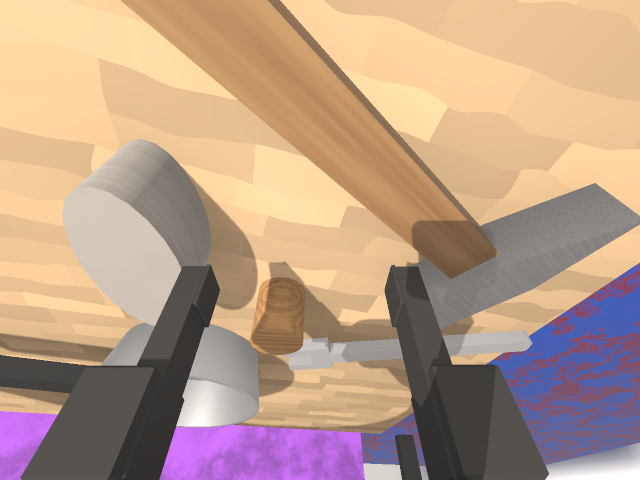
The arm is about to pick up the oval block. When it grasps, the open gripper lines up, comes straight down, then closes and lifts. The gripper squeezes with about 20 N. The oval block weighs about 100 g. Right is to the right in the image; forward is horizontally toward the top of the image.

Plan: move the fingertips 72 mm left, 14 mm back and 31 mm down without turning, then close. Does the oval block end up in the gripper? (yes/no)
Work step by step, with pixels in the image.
Open fingertips: [104, 249] and [240, 250]
Their height above the table: 11 mm
Way in: clear.
The fingers overlap it by 28 mm from their tips.
Width at the pads: 41 mm
Once gripped, the pads press on it head-on.
Weight: about 100 g
Center of mass: [154, 244], 12 mm horizontally from the middle of where it's gripped
The pads can hold that.
Answer: yes

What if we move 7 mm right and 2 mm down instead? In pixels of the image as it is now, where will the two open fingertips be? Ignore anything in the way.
[232, 274] and [402, 274]

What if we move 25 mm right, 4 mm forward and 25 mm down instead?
[278, 231] and [429, 232]

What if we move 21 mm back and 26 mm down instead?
[237, 265] and [372, 266]

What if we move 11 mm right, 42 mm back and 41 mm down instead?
[266, 269] and [381, 269]

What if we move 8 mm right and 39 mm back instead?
[249, 324] and [390, 324]

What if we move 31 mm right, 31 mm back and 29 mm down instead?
[295, 272] and [422, 272]
